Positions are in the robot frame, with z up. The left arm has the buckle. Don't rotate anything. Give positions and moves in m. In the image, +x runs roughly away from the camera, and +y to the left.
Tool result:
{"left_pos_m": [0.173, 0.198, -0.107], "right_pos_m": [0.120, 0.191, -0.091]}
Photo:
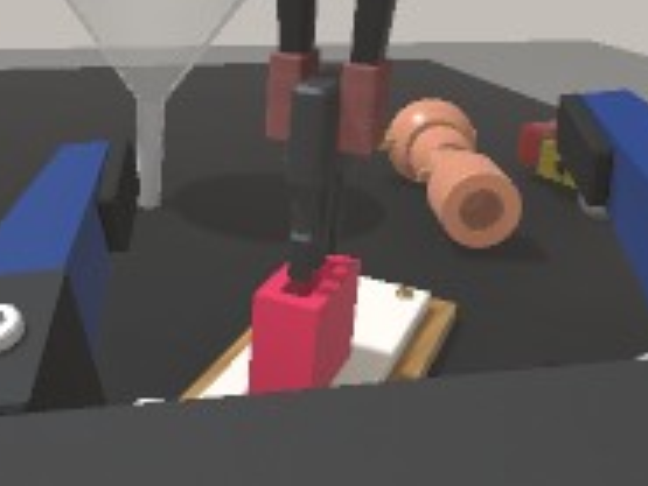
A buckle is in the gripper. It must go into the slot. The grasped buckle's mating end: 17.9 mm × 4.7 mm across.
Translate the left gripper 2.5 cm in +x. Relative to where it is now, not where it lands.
[0.025, 0.000, 0.000]
